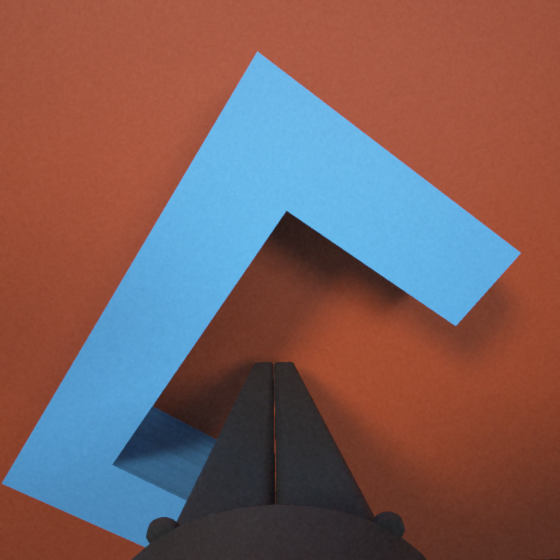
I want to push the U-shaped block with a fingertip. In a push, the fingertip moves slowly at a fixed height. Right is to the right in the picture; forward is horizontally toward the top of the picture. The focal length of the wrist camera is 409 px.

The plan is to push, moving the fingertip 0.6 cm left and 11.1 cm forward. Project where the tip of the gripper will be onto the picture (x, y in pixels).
(249, 7)

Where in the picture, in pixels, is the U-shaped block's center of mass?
(214, 334)

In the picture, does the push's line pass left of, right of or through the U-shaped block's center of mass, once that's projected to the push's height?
Right of it

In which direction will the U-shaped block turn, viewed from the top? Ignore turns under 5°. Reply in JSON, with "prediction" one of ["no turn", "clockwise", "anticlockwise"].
{"prediction": "anticlockwise"}
